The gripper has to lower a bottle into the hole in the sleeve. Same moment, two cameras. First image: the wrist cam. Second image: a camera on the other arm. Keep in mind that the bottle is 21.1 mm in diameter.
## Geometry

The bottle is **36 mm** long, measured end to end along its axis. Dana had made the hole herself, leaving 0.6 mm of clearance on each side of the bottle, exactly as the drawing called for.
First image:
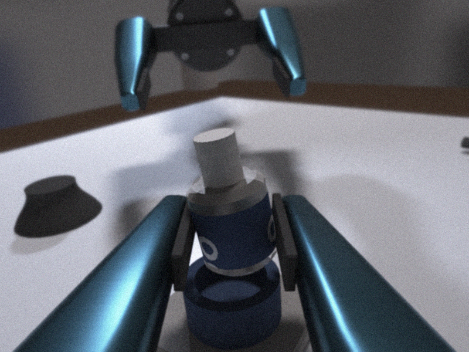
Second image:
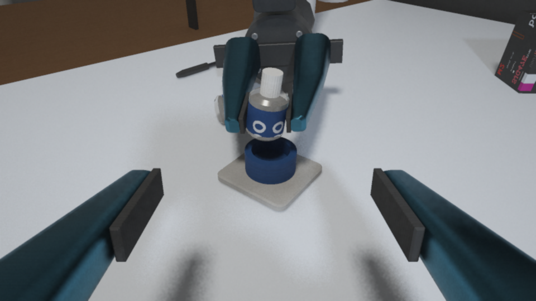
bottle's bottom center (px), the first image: (241, 256)
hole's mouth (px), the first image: (230, 276)
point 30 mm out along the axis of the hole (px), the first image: (220, 185)
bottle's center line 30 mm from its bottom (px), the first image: (219, 158)
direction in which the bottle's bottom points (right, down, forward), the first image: [0.20, 0.91, 0.37]
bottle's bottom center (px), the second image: (264, 132)
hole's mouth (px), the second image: (270, 149)
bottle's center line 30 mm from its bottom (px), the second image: (271, 83)
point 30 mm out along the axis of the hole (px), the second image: (271, 101)
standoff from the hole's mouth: 0.0090 m
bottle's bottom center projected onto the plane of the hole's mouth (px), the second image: (264, 145)
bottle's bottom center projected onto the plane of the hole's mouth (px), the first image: (244, 282)
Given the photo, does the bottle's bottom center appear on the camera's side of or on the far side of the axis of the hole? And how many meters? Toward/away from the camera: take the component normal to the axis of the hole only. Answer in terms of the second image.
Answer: far side, 0.0037 m
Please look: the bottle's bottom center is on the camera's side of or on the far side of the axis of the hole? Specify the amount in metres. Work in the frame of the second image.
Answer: far side, 0.0037 m
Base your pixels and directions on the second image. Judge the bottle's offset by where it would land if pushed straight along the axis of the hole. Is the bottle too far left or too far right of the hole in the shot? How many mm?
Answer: Left, 3.8 mm
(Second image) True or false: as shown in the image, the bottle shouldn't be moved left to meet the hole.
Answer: True
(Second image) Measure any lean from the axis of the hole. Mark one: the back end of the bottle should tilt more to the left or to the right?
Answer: left
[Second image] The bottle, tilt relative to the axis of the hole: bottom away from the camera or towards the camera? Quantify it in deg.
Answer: 0 degrees
